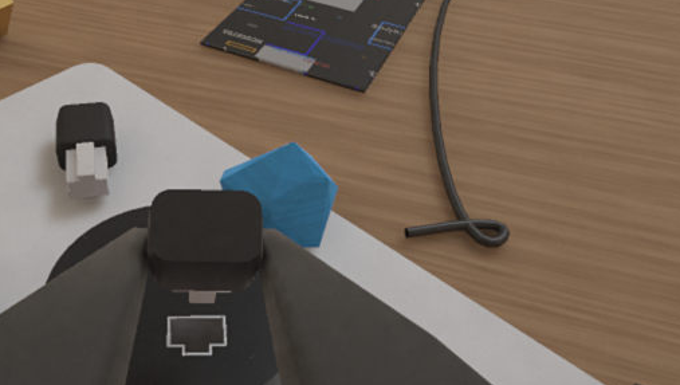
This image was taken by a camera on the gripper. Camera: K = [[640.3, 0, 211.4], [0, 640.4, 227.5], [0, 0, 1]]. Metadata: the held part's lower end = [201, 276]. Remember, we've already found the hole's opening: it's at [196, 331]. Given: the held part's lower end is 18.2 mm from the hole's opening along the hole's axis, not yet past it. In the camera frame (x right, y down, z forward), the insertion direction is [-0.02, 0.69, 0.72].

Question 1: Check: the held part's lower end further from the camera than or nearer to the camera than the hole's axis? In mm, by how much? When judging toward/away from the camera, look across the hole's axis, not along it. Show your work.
Leading end at [201, 276], hole at [196, 331]
Gap along the axis ≈ 18.2 mm
Pushed straight in, it lands at [201, 328]
Its miss has a component of 2.9 px further from the camera
Scale that way ≈ 3.75 px/mm
Offset = 2.9 / 3.75 = 0.8 mm
=> further, 0.8 mm

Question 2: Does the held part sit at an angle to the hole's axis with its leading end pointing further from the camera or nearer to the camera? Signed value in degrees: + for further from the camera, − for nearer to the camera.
27

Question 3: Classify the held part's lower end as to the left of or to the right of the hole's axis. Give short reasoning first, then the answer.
Leading end at [201, 276], hole at [196, 331]
Gap along the axis ≈ 18.2 mm
Pushed straight in, it lands at [201, 328]
Its miss has a component of 4.9 px to the right
Scale that way ≈ 4.5 px/mm
Offset = 4.9 / 4.5 = 1.1 mm
=> right

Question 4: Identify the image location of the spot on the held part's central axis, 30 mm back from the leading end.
[205, 234]

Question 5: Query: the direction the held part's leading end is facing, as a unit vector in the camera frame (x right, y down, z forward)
[-0.03, 0.29, 0.96]

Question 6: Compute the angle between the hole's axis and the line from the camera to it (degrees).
34°

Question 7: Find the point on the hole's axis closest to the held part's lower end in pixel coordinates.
[196, 279]

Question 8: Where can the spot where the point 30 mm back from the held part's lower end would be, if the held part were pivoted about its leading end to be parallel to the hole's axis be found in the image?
[202, 162]
